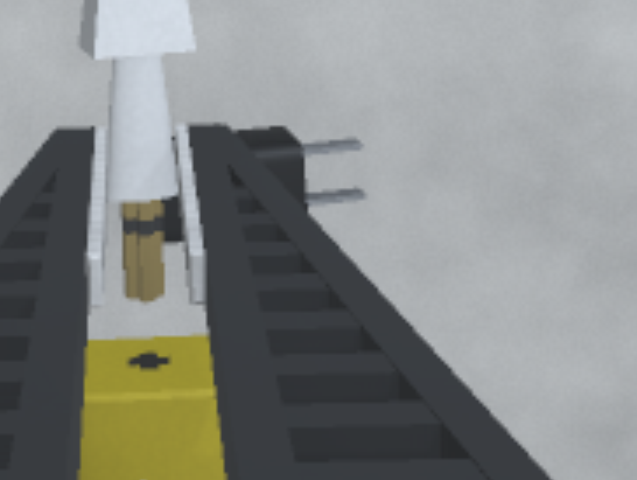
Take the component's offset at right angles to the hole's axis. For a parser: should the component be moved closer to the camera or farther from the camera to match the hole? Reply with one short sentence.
It should be moved closer to the camera.
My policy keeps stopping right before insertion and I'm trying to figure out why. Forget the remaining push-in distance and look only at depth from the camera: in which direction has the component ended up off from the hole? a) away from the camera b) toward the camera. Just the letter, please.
a
